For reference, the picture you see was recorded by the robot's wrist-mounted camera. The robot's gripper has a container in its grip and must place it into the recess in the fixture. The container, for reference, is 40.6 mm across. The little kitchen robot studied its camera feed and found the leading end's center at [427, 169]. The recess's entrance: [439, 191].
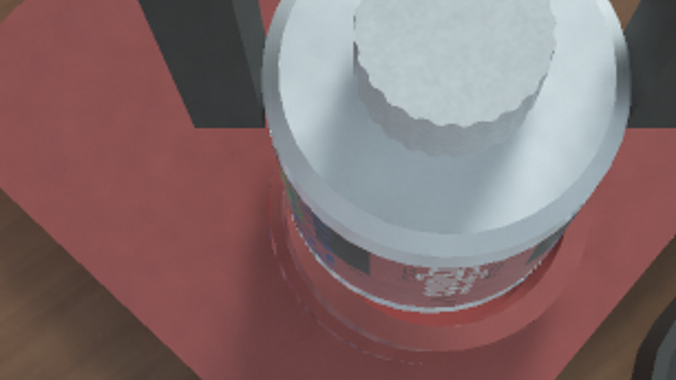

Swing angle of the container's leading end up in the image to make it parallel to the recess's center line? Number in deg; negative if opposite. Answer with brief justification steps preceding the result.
Leading end at [427, 169]
50 mm back along its center line: [450, 52]
If it were straight, that would be at [495, 102]
The difference has a component of 50.6 px up in the image
At about 9.39 px/mm, that's 50.6 / 9.39 = 5.4 mm
Its rear end leans asin(5.4 / 50) = 6° that way, so its leading end points down in the image
Answer: 6
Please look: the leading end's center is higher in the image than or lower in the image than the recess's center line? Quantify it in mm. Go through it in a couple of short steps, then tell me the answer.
Leading end at [427, 169], recess at [439, 191]
Gap along the axis ≈ 22.5 mm
Pushed straight in, it lands at [407, 189]
Its miss has a component of 1.7 px up in the image
Scale that way ≈ 6.3 px/mm
Offset = 1.7 / 6.3 = 0.3 mm
Answer: 0.3 mm higher
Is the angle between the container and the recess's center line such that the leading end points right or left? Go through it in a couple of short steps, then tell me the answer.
Leading end at [427, 169]
50 mm back along its center line: [450, 52]
If it were straight, that would be at [495, 102]
The difference has a component of 43.8 px left
At about 9.48 px/mm, that's 43.8 / 9.48 = 4.6 mm
Its rear end leans asin(4.6 / 50) = 5° that way, so its leading end points right
Answer: Right
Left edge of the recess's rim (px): [308, 190]
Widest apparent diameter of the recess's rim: 266 px
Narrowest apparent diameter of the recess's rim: 257 px
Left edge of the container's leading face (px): [298, 171]
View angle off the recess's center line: 11°
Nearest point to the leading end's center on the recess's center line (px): [463, 172]
